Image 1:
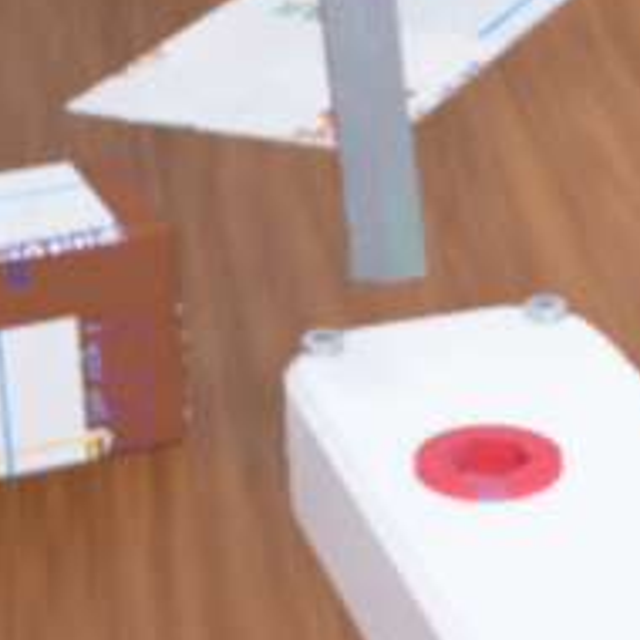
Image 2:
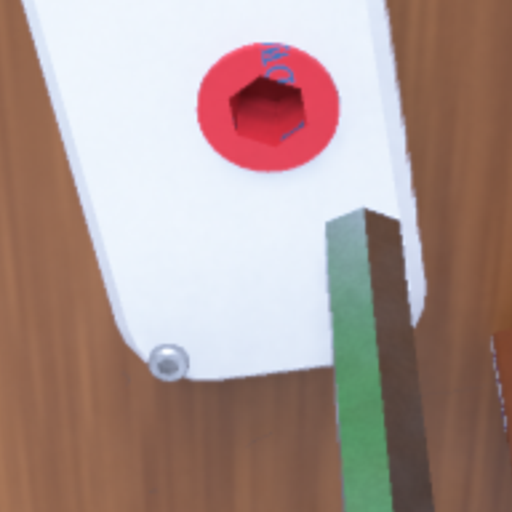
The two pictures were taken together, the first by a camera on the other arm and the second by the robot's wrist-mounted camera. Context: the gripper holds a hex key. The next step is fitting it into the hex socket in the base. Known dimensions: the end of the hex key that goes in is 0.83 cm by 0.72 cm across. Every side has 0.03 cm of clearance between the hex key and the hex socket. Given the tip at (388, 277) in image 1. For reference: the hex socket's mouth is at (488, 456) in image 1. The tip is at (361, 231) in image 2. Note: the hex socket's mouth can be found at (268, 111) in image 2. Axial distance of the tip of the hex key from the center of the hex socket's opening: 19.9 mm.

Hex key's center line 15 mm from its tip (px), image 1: (371, 125)
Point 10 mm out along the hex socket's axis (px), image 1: (487, 368)
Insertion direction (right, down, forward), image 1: [0.05, 0.90, 0.44]
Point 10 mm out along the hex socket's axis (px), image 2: (265, 160)
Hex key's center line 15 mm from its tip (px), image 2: (373, 359)
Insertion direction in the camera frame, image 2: [0.00, -0.53, 0.85]
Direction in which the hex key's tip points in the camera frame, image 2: [-0.05, -0.74, 0.67]
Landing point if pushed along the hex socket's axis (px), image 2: (356, 126)
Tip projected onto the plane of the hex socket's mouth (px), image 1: (393, 456)
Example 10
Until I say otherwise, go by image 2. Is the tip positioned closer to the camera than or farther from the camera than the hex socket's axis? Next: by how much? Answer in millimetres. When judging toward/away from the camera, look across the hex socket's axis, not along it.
1.9 mm farther
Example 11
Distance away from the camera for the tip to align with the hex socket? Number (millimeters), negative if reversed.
-1.9
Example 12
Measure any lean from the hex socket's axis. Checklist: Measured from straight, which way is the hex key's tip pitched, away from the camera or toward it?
The tip is pitched 16° toward the camera.
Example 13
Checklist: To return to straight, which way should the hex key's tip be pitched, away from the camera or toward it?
The tip should be pitched 16° away from the camera.
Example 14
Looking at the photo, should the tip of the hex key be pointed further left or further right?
It should be pointed further right.
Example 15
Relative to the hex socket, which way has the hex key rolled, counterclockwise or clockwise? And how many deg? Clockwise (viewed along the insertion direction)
9° clockwise
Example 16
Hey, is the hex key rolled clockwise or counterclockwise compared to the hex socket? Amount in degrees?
9° clockwise
